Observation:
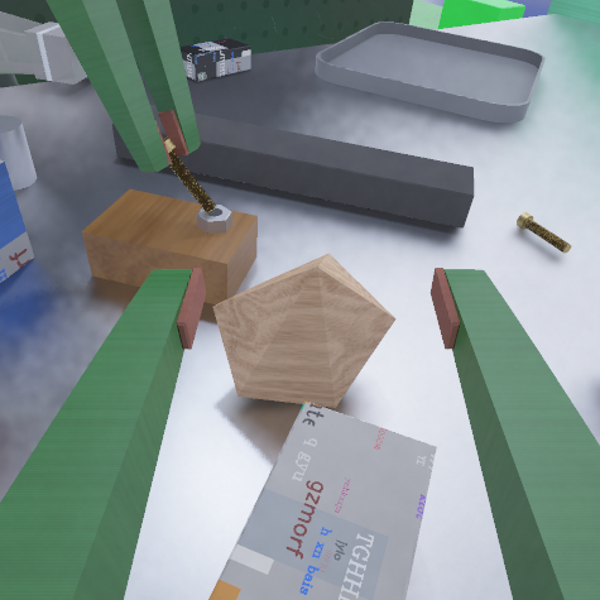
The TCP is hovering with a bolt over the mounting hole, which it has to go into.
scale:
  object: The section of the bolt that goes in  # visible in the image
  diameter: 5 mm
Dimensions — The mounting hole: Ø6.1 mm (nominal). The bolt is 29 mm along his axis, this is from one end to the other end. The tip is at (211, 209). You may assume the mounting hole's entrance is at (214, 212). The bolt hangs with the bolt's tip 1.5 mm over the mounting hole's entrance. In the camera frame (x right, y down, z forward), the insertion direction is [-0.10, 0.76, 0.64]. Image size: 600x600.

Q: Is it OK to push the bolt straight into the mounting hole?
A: No. Swing the bolt's top 36 degrees to the right and 17 degrees toward the viewer, pivoting on its tip. Move the bolt 1 mm to the right and 1 mm away from the viewer. Then guide it straight in.

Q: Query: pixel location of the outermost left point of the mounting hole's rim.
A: (206, 212)

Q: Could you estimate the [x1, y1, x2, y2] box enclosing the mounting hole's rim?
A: [206, 207, 222, 216]

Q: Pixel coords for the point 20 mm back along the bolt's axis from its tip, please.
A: (175, 164)

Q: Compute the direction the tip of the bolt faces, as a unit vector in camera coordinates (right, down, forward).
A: [0.54, 0.72, 0.44]

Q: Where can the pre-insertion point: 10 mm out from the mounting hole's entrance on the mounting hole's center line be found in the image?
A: (213, 187)

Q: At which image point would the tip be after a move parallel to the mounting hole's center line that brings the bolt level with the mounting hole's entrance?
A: (211, 213)

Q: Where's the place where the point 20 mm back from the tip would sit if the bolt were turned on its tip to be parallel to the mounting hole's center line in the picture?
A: (209, 158)
